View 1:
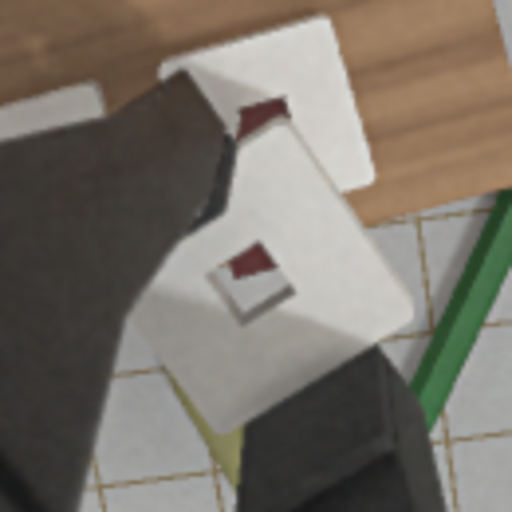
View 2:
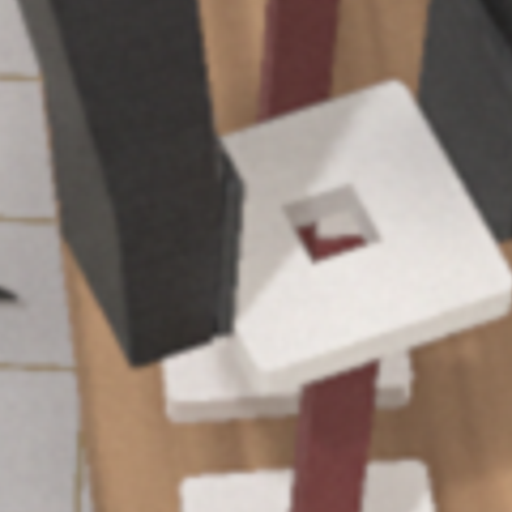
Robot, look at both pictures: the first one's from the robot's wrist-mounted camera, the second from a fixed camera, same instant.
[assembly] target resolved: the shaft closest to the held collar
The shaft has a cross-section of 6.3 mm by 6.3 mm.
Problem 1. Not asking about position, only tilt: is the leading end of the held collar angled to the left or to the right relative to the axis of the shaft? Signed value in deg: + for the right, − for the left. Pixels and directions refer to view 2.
0
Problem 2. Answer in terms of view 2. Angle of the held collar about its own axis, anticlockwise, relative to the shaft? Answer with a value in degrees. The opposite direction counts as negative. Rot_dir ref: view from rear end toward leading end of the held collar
+17
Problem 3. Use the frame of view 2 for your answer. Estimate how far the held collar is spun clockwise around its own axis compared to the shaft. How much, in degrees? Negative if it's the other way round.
-17
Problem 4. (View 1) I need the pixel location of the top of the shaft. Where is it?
(252, 247)
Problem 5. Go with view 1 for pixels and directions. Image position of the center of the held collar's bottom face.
(252, 270)
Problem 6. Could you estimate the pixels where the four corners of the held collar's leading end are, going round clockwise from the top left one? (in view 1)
(86, 239), (285, 110), (416, 302), (221, 421)
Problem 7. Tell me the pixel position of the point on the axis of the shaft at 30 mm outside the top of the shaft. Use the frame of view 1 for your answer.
(238, 358)
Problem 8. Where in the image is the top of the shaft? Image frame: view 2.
(352, 261)
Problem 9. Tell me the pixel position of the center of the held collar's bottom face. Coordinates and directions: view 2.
(329, 250)
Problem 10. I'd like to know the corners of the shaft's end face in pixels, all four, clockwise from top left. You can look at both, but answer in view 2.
(315, 237), (381, 232), (389, 286), (323, 291)
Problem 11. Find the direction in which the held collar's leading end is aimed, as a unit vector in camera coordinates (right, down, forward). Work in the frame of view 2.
[-0.02, 0.47, 0.88]
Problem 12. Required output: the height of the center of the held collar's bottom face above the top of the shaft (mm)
1 mm
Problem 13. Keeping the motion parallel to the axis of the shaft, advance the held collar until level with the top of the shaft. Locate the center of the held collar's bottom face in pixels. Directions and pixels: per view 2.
(328, 257)
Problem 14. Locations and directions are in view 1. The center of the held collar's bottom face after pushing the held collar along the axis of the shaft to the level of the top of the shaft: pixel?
(252, 267)
